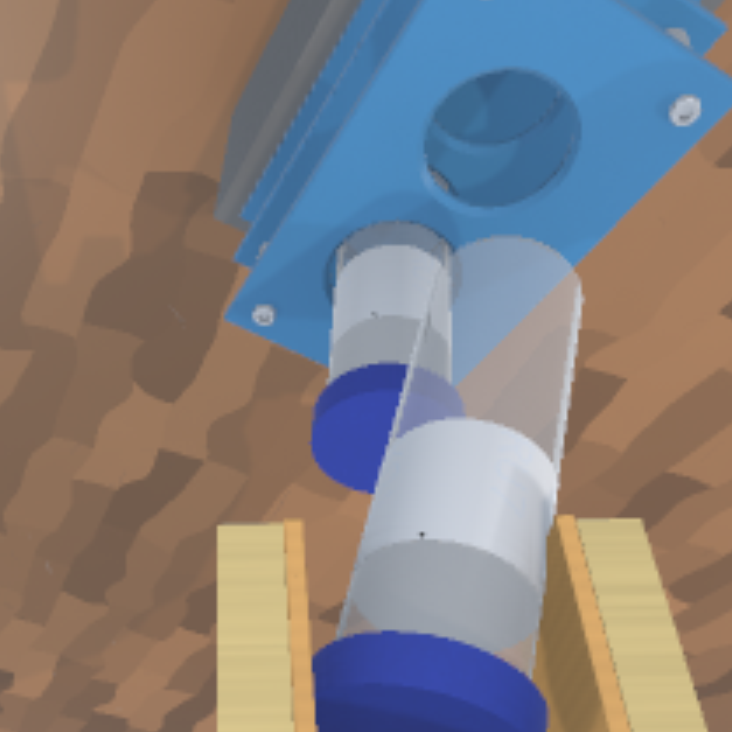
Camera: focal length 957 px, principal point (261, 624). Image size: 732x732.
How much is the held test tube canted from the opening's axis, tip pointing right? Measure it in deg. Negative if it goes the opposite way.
9
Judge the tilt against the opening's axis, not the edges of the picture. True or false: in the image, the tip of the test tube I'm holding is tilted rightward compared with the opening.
True
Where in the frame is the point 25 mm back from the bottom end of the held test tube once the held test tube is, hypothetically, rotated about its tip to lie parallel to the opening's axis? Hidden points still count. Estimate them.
(513, 446)
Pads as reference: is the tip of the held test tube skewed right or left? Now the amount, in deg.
17° right
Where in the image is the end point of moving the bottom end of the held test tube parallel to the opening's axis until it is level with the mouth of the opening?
(496, 143)
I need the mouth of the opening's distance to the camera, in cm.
16.0 cm
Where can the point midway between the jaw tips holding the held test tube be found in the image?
(415, 568)
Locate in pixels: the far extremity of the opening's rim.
(501, 210)
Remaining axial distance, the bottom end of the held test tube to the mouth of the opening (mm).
33 mm
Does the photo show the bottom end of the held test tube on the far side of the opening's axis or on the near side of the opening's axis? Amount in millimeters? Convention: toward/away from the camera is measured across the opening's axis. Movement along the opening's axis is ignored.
1 mm to the near side
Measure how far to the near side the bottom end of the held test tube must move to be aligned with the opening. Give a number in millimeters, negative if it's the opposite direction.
-1
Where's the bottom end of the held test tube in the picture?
(504, 298)
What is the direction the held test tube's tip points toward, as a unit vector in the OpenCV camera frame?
[0.26, -0.81, 0.53]
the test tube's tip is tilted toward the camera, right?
no
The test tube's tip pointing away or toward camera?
away
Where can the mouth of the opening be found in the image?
(497, 147)
